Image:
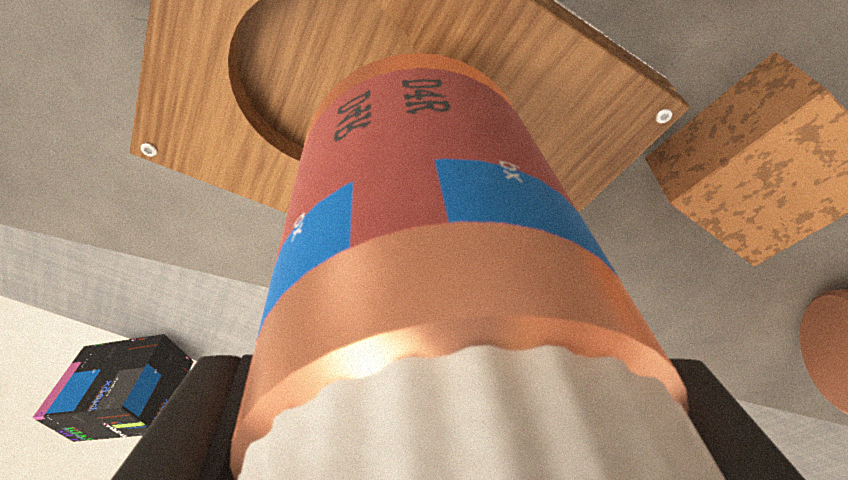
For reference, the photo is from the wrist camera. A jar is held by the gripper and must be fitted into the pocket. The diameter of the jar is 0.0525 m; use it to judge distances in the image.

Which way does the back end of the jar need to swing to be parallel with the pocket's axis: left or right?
Left

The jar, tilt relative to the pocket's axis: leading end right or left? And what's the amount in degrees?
Left, 4 degrees

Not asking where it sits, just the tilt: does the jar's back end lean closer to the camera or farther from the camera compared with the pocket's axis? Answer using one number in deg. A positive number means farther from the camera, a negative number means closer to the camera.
-7
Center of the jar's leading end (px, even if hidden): (415, 161)
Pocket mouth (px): (328, 89)
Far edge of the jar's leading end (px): (398, 238)
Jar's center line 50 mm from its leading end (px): (438, 312)
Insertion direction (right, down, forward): [0.00, -0.70, 0.71]
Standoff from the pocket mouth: 27.3 mm
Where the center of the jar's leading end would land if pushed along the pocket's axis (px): (415, 107)
